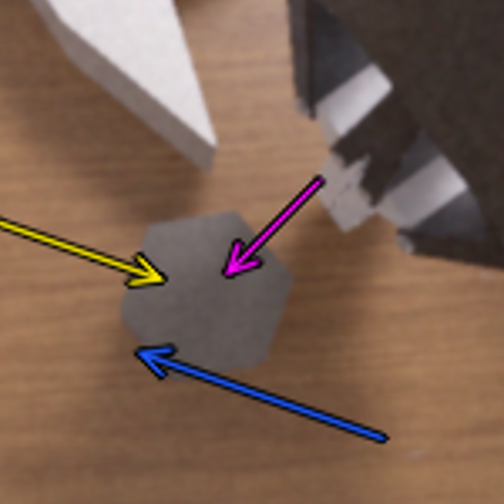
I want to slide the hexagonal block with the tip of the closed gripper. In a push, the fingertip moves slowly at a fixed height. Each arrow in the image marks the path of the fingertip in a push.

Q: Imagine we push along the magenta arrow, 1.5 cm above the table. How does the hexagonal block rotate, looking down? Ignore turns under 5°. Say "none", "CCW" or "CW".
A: none
